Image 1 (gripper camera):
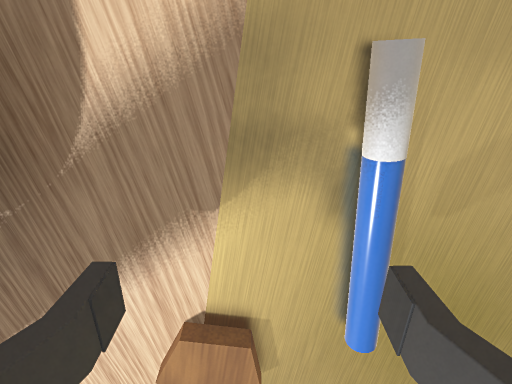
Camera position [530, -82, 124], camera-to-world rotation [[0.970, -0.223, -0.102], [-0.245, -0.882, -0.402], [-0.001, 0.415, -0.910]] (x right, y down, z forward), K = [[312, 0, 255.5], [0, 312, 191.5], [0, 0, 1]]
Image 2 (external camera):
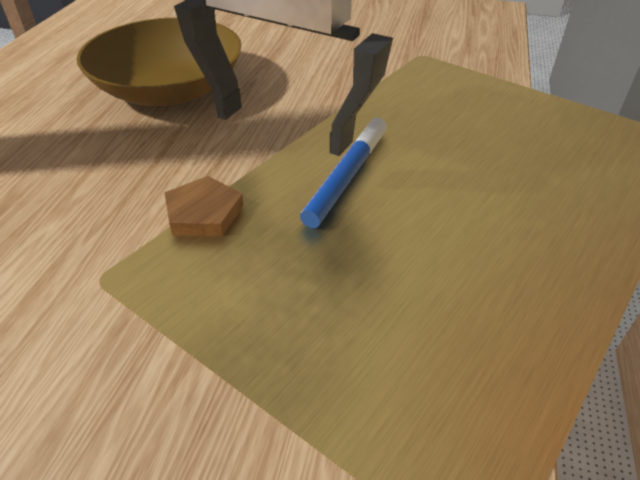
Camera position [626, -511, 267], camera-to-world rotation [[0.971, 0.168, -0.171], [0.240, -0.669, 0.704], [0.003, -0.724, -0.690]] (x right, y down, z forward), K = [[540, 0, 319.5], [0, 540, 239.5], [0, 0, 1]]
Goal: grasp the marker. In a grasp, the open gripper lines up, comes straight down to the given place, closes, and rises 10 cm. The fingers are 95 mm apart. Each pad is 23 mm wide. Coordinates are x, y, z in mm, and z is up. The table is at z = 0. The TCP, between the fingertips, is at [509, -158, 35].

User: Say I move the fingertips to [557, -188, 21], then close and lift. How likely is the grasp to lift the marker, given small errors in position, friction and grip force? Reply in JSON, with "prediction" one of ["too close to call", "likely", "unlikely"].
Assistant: {"prediction": "unlikely"}

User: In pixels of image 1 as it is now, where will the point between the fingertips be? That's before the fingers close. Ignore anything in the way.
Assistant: [378, 296]
